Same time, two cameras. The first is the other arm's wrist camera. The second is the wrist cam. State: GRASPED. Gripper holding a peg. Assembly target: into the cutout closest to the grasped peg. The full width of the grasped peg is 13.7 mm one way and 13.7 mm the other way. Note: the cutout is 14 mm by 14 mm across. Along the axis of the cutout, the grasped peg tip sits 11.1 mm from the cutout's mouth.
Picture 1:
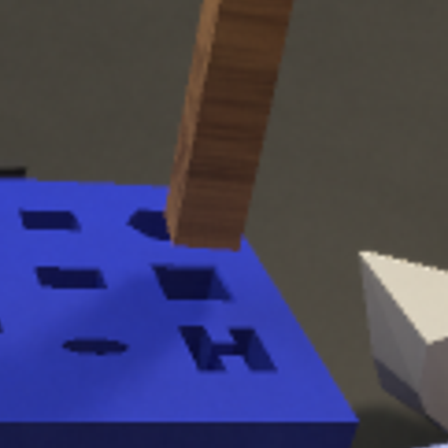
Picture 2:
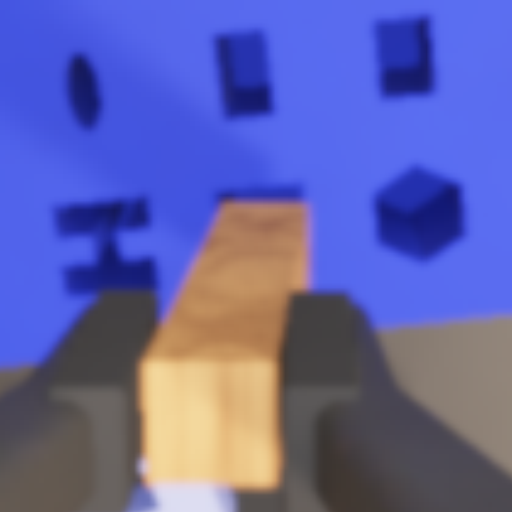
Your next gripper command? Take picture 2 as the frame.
Tilt the peg's rear end 2° right, pivoting on its tip. Roll it 6° counterclockwise, as seen from its rear end. Move the peg 0.001 m left. Then push it straight in.
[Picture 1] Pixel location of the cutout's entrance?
x=192, y=281
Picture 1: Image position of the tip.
x=201, y=232
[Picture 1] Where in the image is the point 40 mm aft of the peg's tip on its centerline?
x=237, y=50
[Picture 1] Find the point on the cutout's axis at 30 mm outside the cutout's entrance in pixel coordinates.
x=218, y=149
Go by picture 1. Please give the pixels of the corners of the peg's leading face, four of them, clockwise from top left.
x=164, y=213, x=227, y=219, x=239, y=251, x=173, y=245
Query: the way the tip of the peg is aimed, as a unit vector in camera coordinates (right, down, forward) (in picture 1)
[-0.13, 0.83, 0.54]
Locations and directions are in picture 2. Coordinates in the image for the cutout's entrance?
x=262, y=231
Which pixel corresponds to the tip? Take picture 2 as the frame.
x=267, y=245
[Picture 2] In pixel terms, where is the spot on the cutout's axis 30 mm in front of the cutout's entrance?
x=256, y=274
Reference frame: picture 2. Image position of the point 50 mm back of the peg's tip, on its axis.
x=240, y=329
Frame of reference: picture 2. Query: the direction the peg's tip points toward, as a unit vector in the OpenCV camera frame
[0.04, -0.25, 0.97]
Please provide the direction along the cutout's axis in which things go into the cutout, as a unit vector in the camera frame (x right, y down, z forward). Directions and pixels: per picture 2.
[0.00, -0.26, 0.97]
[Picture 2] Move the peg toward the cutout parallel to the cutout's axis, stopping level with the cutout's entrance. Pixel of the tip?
x=269, y=231
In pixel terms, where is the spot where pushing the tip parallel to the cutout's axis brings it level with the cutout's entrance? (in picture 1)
x=191, y=279
